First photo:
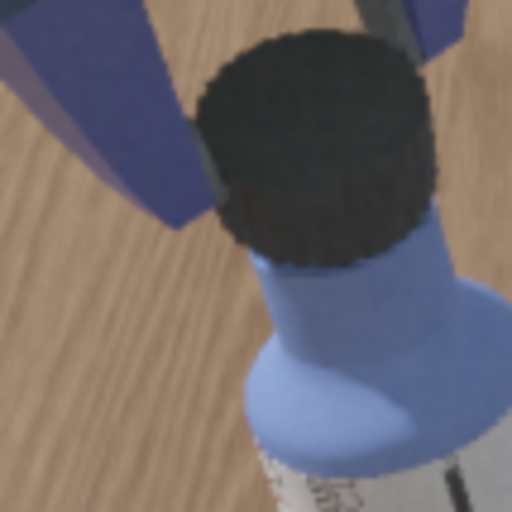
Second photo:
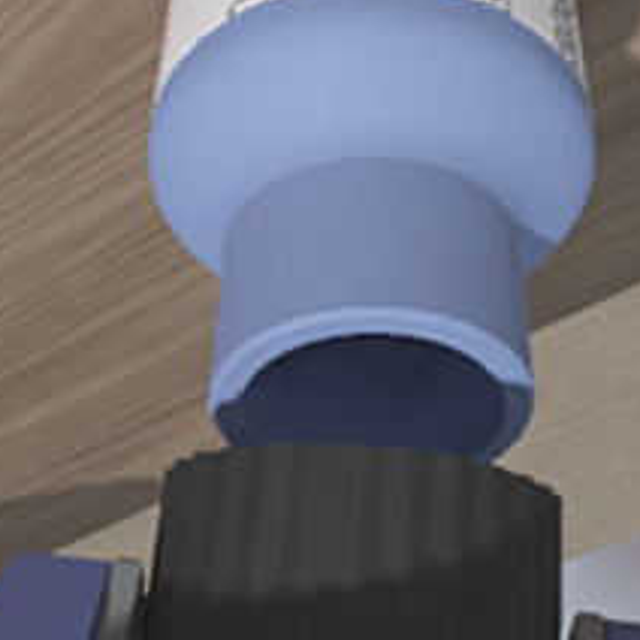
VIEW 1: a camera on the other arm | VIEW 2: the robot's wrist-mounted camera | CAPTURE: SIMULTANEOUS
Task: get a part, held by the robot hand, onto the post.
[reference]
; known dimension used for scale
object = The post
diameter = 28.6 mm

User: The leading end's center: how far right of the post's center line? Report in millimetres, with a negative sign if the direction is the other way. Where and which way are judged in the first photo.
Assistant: -0.4

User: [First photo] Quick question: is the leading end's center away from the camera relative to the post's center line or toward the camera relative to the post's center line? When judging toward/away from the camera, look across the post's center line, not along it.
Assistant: toward

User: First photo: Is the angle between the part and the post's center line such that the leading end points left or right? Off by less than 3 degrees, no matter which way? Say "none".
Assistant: left

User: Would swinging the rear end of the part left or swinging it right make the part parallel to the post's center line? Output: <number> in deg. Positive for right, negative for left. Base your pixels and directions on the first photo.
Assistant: -4

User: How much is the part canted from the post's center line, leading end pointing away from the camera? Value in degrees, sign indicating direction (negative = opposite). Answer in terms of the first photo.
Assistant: 18

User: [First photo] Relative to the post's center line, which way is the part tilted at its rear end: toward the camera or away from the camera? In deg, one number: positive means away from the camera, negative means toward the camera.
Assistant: -18
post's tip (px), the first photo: (340, 219)
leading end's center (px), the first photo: (326, 182)
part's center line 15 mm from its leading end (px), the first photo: (311, 109)
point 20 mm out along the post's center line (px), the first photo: (304, 103)
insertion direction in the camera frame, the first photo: [0.20, 0.83, 0.53]
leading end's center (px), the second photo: (363, 493)
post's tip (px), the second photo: (372, 412)
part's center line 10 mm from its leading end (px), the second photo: (353, 624)
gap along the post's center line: 7.2 mm
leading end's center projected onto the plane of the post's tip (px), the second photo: (364, 416)
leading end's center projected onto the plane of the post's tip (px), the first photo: (338, 223)
